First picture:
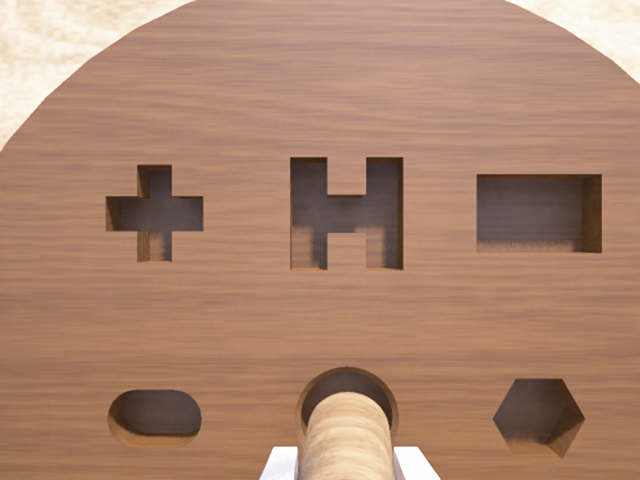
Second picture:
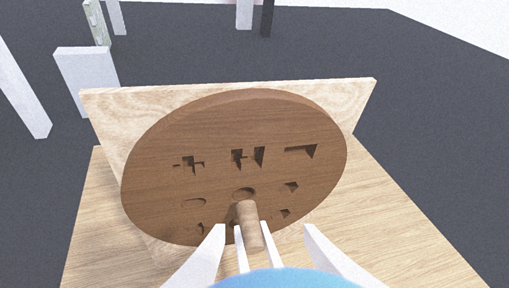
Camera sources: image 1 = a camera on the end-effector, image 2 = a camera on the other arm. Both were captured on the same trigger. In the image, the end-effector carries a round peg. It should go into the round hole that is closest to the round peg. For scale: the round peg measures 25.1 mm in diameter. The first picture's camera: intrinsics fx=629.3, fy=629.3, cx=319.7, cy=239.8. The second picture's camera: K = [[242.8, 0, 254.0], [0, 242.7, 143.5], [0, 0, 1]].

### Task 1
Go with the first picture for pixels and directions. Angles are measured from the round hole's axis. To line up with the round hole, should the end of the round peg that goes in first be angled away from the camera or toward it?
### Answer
away

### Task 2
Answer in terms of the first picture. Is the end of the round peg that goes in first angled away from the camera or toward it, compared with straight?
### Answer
toward

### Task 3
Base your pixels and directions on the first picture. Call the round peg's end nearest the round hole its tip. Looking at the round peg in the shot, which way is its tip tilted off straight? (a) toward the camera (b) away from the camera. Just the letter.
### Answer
a

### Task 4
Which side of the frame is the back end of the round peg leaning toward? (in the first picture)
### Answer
Left

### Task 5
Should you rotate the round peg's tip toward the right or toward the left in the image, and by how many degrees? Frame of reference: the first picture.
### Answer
Toward the left, 4°

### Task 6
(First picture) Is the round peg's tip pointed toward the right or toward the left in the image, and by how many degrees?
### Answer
Toward the right, 4°
